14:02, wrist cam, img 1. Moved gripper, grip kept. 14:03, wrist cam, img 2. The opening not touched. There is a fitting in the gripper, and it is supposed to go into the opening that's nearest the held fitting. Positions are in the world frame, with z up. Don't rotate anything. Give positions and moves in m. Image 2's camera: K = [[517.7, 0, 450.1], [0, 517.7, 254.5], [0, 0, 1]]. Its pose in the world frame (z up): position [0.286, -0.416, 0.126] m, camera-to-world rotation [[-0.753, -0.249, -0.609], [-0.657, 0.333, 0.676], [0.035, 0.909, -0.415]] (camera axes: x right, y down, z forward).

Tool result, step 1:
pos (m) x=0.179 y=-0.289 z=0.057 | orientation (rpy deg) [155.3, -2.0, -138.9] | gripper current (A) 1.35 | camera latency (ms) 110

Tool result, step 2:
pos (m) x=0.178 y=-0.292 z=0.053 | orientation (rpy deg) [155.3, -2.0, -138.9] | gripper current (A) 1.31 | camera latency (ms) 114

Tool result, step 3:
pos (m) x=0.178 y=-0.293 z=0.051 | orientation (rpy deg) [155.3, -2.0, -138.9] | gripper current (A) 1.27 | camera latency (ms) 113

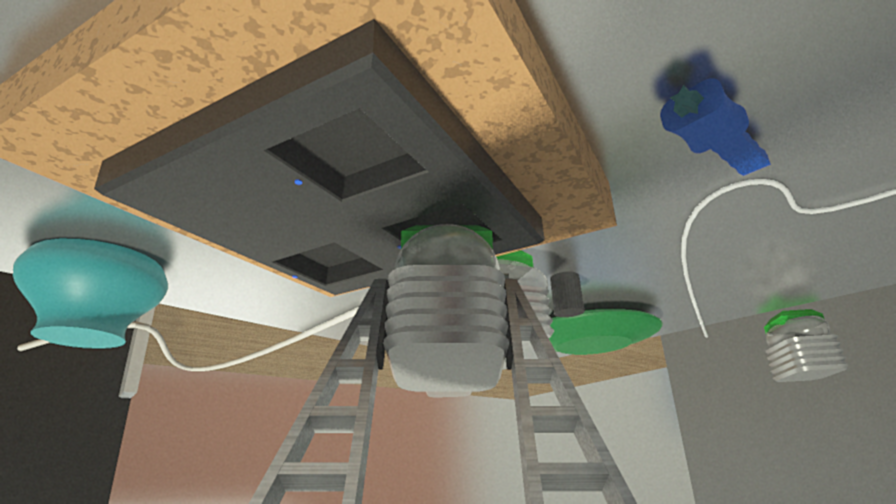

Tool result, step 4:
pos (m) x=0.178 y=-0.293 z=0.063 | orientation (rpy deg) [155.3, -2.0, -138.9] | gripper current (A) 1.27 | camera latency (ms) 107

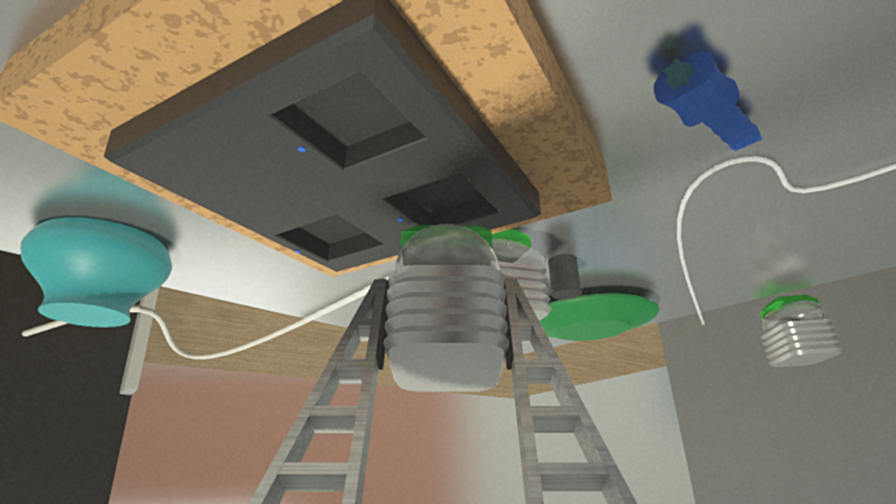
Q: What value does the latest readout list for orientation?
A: [155.3, -2.0, -138.9]
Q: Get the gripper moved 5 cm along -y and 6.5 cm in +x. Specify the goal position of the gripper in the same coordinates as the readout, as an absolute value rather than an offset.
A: x=0.243 y=-0.343 z=0.063
